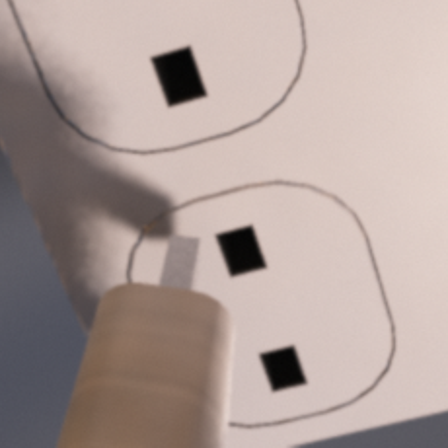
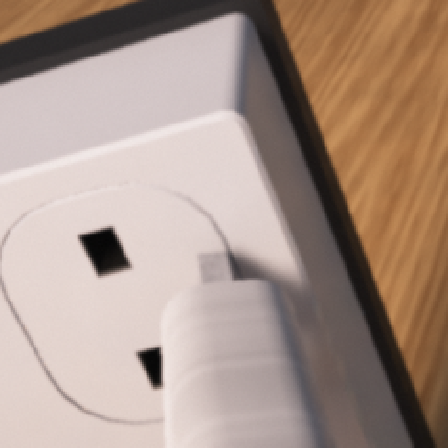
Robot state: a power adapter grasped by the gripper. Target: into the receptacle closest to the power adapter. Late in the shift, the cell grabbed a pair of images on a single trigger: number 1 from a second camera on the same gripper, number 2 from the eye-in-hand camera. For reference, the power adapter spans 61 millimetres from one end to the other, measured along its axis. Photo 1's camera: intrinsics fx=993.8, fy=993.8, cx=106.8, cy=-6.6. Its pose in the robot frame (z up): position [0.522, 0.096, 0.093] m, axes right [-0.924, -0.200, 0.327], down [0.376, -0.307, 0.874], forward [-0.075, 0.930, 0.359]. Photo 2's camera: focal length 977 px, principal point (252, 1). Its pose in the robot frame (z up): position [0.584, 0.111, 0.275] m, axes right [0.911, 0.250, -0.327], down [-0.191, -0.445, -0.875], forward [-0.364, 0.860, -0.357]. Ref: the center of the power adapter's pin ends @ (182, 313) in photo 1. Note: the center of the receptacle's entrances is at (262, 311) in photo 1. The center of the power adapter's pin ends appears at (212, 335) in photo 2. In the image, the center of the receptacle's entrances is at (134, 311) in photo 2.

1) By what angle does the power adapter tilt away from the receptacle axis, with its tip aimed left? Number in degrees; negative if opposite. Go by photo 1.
-11
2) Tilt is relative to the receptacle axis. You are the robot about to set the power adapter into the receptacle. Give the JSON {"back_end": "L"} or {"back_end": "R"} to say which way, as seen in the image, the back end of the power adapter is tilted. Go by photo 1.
{"back_end": "L"}
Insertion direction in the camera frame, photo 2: [0.03, -0.39, 0.92]
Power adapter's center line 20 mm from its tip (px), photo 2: (230, 438)
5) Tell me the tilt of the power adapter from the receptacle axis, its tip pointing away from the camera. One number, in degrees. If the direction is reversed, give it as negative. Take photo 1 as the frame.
-2
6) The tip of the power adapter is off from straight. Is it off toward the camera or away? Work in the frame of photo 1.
toward
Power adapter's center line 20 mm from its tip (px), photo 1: (159, 432)
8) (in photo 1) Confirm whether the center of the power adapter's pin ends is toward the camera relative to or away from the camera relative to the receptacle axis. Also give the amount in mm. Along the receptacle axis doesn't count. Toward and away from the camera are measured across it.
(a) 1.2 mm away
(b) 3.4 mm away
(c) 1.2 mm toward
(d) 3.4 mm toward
d
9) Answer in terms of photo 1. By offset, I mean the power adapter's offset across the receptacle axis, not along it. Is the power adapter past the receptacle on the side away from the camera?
No
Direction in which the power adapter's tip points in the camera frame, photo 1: [0.20, -0.44, 0.87]
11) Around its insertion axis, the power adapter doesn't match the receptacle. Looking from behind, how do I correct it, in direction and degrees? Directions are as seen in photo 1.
Counter-clockwise by 19°
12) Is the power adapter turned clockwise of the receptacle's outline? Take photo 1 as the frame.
Yes.
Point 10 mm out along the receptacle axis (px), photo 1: (271, 363)
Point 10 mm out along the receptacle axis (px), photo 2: (123, 360)
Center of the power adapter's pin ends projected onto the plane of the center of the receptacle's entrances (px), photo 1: (181, 300)
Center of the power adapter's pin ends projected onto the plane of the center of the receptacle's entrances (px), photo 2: (213, 322)
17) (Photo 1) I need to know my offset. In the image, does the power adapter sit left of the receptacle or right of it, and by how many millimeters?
Left of it, 11.2 mm
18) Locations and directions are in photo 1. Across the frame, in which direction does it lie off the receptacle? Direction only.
left
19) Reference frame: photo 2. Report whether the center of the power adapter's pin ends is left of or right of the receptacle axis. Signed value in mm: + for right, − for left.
11.7
